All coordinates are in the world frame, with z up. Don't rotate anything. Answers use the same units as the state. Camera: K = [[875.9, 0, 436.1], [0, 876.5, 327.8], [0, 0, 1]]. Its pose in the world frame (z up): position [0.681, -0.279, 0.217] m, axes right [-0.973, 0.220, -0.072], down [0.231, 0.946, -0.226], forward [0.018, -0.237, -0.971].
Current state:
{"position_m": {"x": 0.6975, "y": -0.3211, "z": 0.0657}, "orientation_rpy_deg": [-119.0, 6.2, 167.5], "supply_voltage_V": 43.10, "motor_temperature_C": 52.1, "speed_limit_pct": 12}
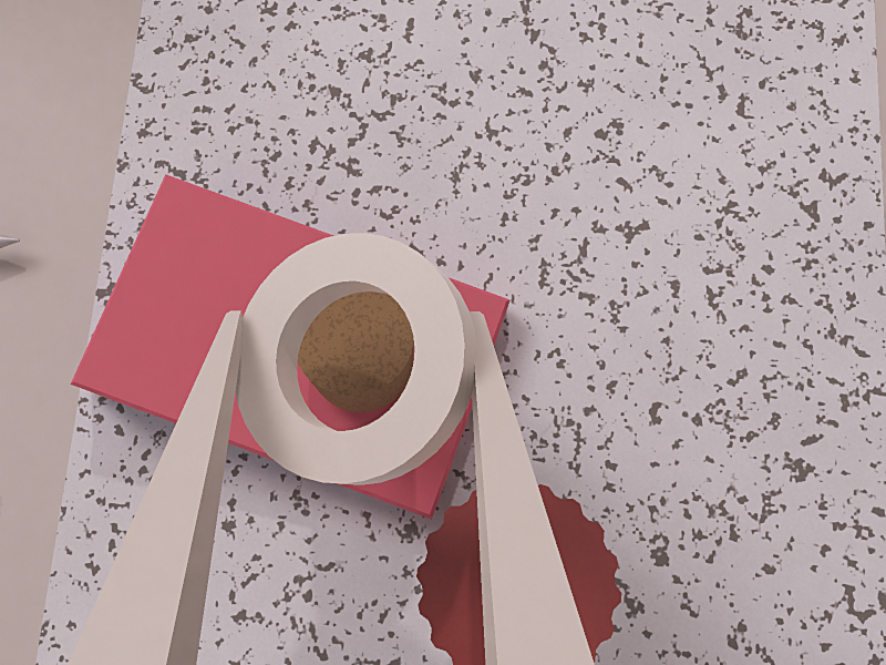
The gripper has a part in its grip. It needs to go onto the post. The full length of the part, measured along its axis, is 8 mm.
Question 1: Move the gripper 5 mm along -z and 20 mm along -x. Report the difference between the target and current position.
{"x": -0.0200, "y": 0.0000, "z": -0.0050}
